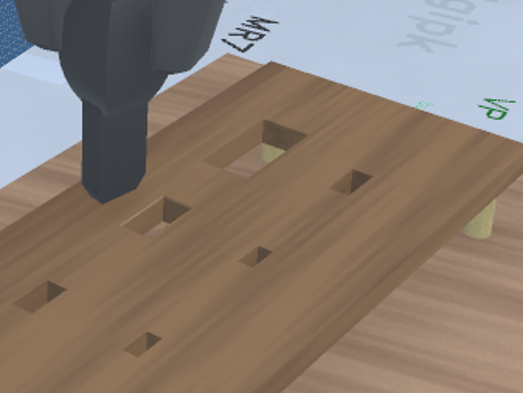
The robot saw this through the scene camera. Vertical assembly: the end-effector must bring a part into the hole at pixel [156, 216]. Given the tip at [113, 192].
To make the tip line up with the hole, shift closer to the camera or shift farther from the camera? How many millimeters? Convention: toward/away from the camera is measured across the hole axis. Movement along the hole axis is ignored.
4.7 mm closer

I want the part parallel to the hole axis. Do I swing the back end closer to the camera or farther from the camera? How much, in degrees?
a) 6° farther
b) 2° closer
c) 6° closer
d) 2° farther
d

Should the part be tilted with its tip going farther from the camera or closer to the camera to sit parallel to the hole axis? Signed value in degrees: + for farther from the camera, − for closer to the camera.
-2

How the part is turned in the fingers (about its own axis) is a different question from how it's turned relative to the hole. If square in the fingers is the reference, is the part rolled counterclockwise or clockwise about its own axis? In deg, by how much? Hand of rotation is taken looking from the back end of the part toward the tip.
25° clockwise

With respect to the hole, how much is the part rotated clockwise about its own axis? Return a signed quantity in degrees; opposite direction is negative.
11

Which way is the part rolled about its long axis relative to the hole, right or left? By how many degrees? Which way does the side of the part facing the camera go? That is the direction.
11° left
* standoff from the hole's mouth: 1.6 mm
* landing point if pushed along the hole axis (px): [113, 200]
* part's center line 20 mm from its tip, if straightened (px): [115, 86]
